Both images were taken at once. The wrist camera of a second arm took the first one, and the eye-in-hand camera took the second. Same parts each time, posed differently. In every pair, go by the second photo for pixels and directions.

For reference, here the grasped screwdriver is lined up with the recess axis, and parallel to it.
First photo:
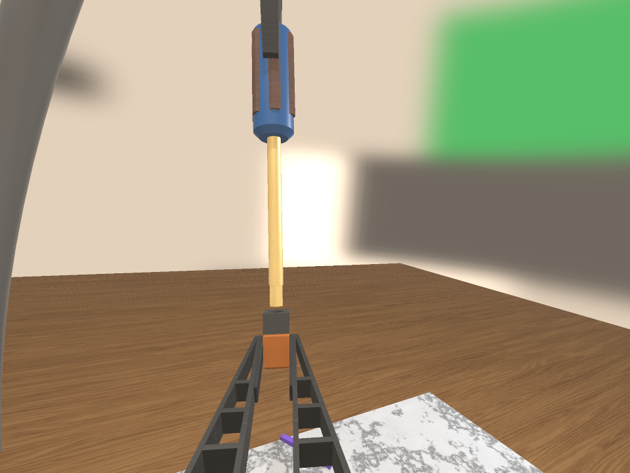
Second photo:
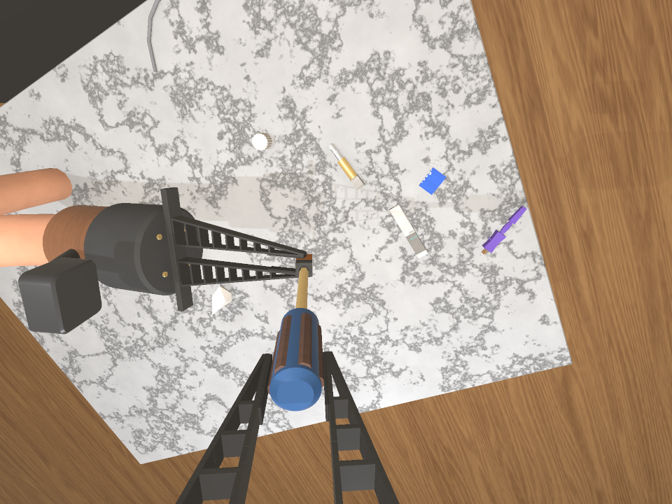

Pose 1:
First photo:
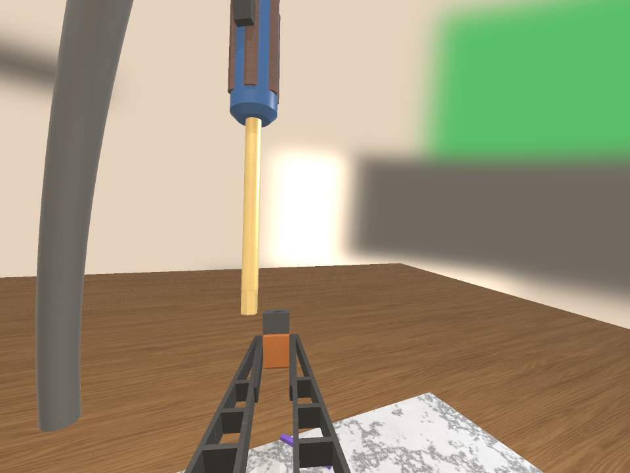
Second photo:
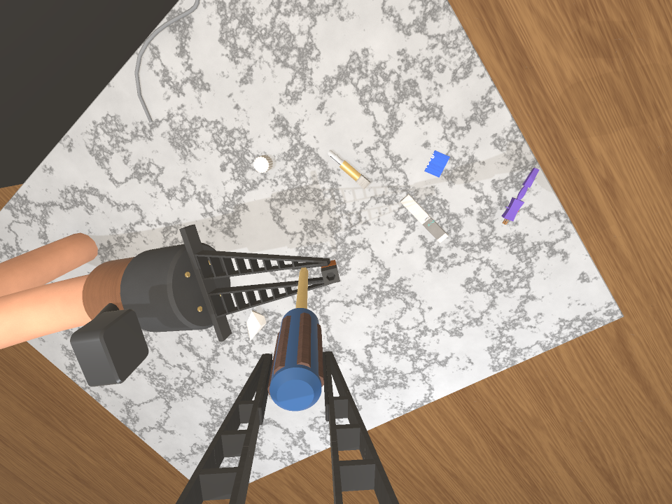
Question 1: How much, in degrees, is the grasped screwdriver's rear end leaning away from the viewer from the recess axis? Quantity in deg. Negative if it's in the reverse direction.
2
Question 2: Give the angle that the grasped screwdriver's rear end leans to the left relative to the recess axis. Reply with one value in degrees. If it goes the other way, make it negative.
0
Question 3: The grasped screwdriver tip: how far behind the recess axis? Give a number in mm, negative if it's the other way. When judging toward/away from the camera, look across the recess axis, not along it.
-6.4
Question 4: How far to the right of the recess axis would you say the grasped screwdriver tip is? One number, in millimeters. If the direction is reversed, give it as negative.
-20.4
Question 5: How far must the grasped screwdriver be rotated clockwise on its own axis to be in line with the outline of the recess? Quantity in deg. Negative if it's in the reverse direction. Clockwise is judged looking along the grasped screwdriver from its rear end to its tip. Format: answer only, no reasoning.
-10
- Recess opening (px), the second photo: (330, 276)

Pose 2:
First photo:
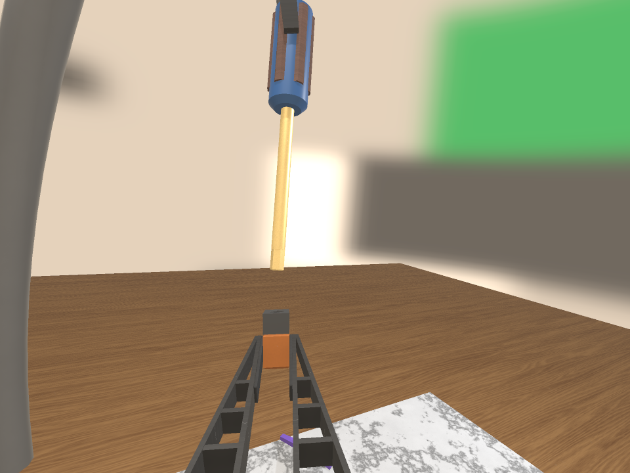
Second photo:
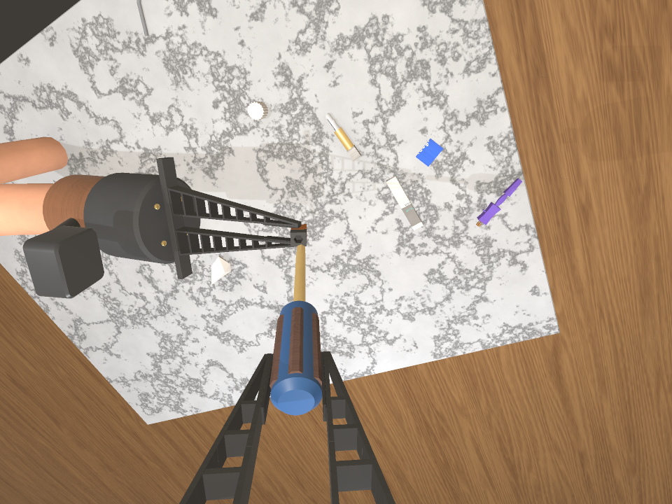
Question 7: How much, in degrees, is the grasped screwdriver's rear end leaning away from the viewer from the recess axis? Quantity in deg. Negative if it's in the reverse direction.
5
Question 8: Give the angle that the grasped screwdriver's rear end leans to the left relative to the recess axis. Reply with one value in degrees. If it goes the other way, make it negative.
-1
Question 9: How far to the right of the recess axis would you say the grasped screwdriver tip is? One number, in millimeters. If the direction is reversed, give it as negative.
2.6
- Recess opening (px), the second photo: (298, 239)
